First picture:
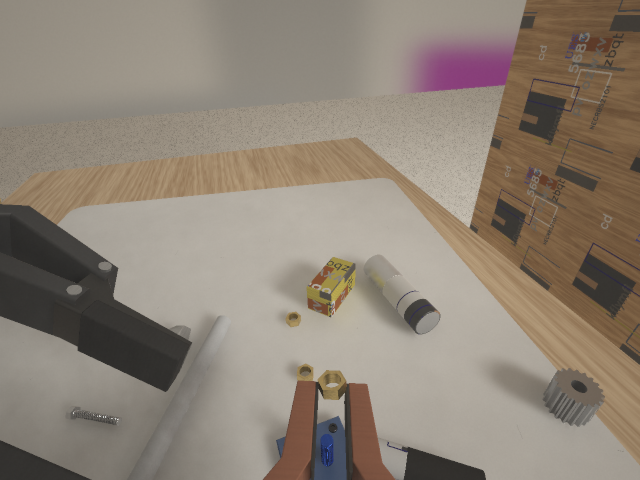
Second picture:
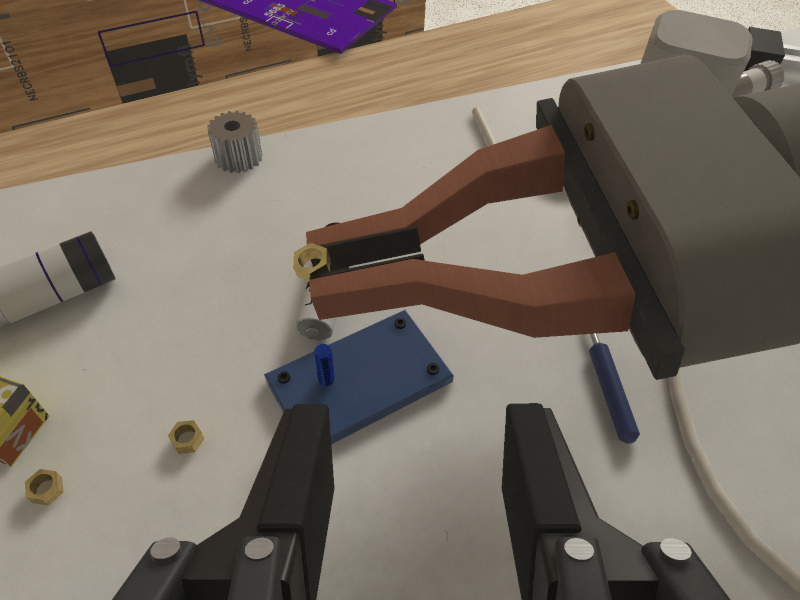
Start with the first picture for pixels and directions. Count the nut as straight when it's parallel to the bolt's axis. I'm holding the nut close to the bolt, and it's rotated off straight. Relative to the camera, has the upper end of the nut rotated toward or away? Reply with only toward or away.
away
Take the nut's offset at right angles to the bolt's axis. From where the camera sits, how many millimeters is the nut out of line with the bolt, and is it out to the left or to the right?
3 mm, to the right
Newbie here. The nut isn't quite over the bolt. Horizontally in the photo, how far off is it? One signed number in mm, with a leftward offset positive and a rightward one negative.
-3 mm
